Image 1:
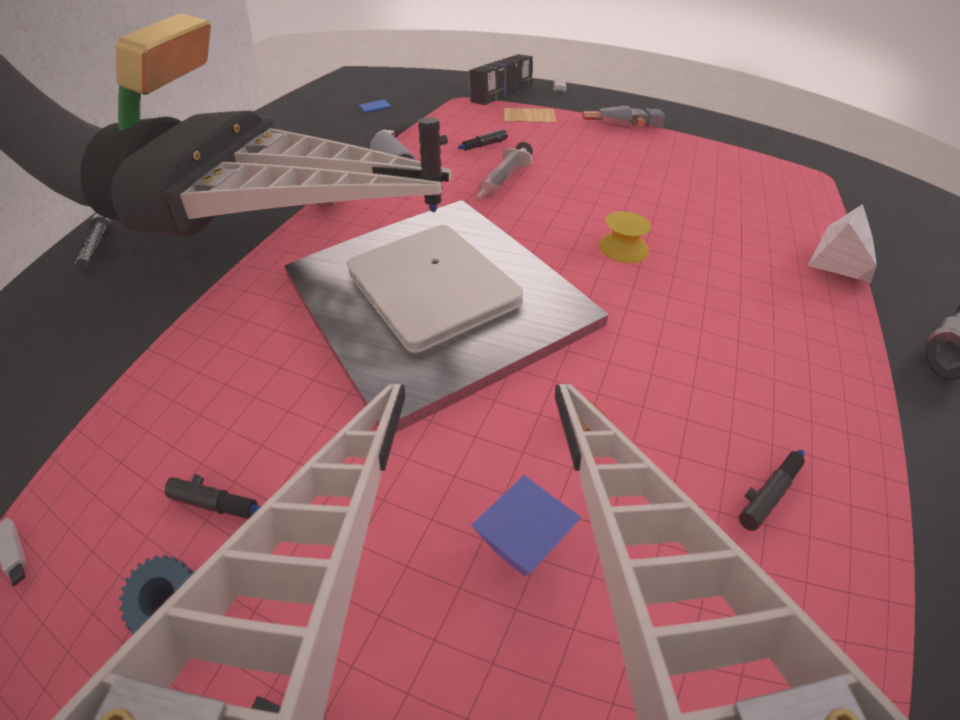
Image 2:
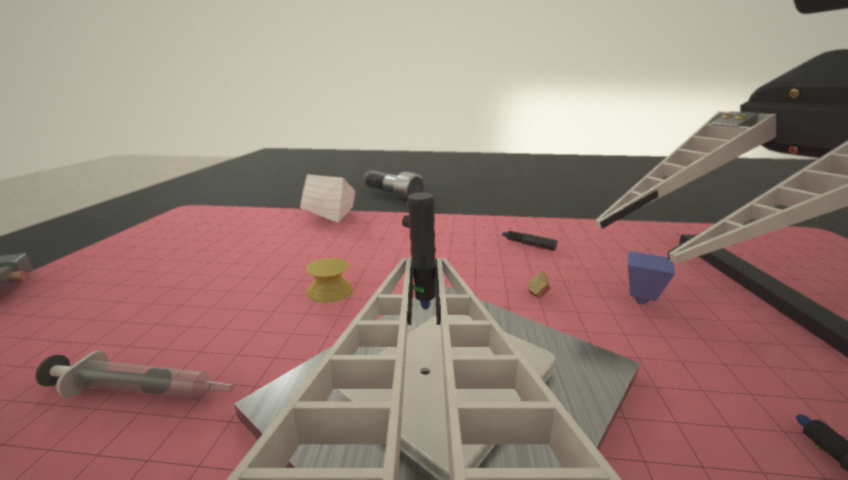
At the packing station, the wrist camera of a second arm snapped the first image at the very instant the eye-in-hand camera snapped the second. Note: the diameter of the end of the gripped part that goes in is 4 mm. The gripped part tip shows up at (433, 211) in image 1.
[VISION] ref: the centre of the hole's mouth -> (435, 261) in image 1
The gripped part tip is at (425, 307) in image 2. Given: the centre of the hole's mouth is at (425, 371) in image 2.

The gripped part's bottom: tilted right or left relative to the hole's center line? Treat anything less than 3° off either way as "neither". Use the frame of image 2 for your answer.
neither

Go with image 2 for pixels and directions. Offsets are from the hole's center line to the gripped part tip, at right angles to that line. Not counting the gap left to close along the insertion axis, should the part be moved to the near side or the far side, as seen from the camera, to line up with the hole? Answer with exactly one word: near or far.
near

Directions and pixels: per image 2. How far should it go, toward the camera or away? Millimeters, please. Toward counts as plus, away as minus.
+1.5 mm

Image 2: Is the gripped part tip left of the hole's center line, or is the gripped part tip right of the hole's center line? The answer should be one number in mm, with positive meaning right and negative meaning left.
0.2
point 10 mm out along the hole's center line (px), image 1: (433, 244)
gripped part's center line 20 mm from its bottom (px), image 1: (431, 171)
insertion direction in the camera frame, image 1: [0.02, 0.69, 0.72]
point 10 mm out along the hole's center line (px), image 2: (425, 351)
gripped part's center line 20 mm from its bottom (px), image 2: (423, 260)
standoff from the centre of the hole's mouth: 29.0 mm
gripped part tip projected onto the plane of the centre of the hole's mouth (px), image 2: (425, 368)
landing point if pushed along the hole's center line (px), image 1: (437, 262)
